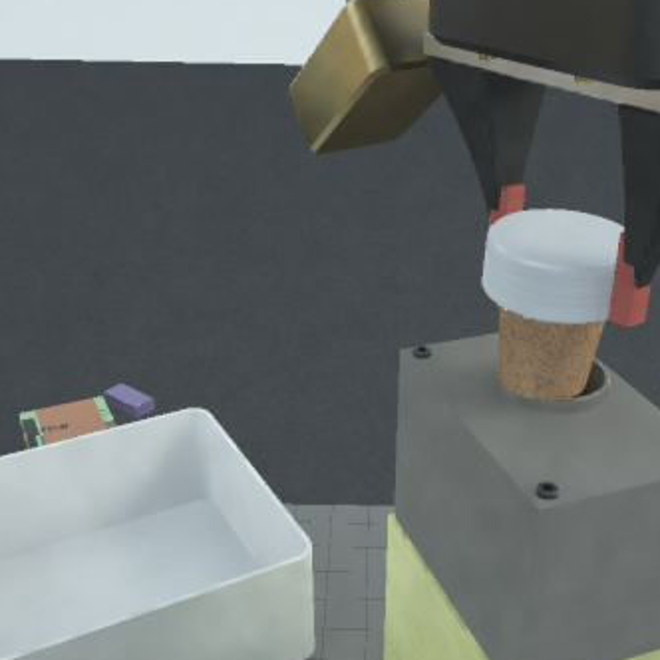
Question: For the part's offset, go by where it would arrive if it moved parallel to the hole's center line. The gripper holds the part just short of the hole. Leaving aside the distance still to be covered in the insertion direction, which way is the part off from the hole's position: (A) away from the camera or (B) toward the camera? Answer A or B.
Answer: B
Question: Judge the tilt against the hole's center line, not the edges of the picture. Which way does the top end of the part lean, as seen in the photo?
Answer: Right
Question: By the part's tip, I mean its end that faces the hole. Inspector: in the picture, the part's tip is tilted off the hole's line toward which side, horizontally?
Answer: Left
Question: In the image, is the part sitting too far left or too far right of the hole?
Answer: Left
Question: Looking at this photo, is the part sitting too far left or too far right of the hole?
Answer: It's sitting too far left.
